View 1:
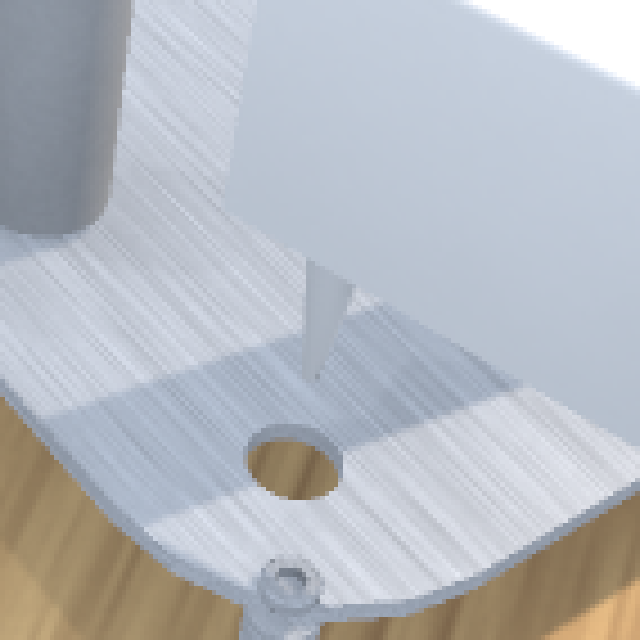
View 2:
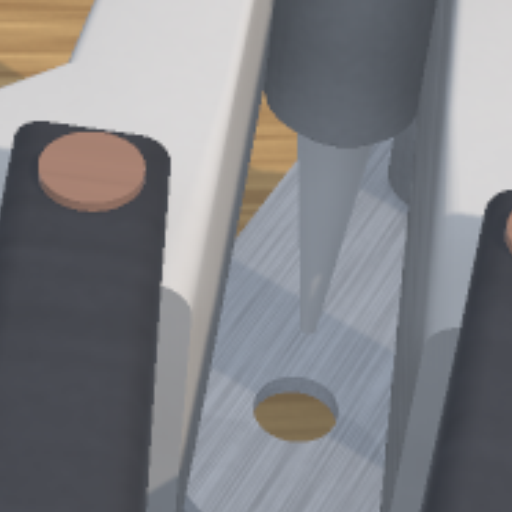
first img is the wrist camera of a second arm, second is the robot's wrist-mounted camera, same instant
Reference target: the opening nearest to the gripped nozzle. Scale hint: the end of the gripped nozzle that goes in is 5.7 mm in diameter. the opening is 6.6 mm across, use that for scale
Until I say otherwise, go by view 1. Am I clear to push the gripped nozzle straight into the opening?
Yes. It's lined up and straight, so guide it straight in.
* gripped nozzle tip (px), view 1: (310, 375)
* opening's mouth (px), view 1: (294, 461)
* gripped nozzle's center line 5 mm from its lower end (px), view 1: (321, 324)
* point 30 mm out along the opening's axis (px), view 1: (365, 145)
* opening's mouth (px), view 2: (295, 408)
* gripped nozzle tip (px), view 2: (308, 328)
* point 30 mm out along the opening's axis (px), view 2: (338, 112)
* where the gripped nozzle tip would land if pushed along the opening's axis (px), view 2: (297, 406)
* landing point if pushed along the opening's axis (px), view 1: (291, 458)
